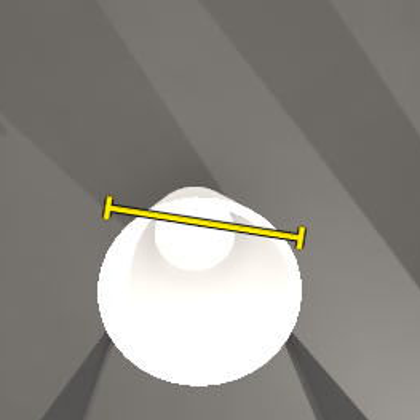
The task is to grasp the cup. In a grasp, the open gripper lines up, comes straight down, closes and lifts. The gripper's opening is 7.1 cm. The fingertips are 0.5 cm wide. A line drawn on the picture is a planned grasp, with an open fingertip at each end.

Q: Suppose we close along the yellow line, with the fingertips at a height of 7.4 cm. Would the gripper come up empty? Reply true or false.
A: true
